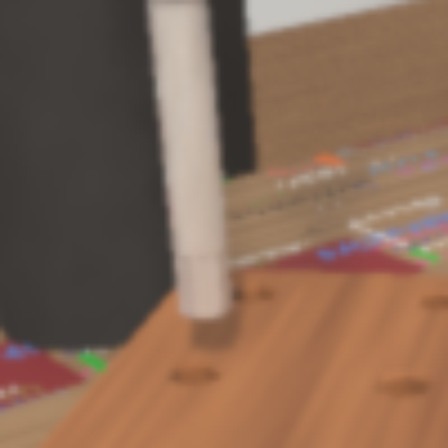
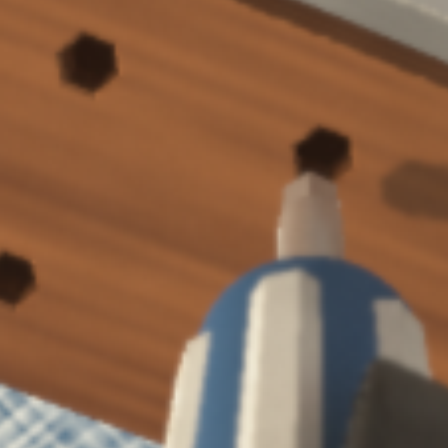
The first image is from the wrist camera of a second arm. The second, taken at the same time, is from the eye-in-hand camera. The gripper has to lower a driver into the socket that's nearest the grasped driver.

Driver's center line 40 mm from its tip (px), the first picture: [180, 31]
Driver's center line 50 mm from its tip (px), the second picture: [310, 361]
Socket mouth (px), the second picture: [325, 157]
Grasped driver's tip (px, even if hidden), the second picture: [311, 199]
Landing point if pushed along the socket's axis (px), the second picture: [311, 175]
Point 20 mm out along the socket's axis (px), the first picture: [182, 246]
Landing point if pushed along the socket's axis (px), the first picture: [212, 376]
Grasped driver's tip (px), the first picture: [206, 312]
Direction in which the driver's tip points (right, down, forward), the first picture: [0.07, 0.87, 0.50]
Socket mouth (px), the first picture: [195, 373]
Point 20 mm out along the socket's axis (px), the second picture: [326, 206]

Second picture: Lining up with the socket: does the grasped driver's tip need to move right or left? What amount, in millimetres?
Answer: Right, 1.8 mm

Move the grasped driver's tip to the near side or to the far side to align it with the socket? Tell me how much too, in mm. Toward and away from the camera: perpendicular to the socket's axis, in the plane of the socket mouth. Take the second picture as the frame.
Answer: Near side, 2.4 mm

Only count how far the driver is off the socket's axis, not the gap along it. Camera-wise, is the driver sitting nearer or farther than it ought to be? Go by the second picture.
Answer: farther

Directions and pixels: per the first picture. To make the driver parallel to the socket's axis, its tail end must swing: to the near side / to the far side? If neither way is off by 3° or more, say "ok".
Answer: ok
